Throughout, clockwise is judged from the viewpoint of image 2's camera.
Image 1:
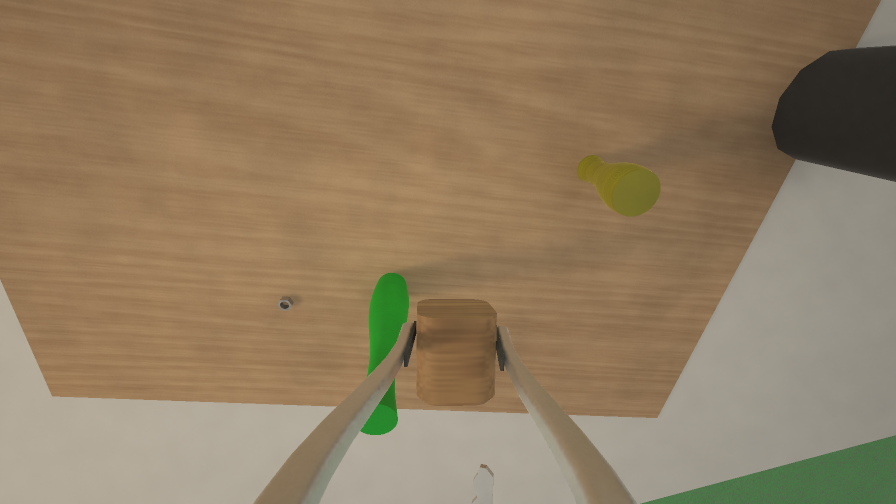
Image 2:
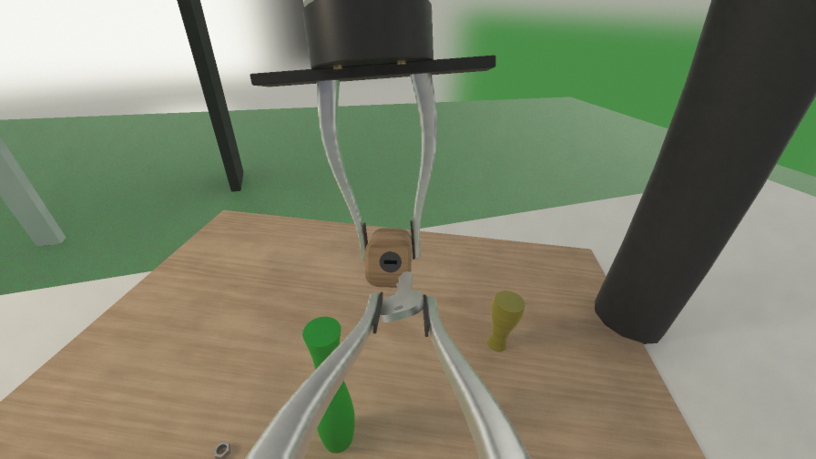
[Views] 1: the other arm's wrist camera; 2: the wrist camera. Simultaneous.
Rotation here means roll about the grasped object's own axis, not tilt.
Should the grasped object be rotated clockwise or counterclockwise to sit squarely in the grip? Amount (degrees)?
20 degrees clockwise
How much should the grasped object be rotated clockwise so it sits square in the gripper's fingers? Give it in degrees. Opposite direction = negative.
20
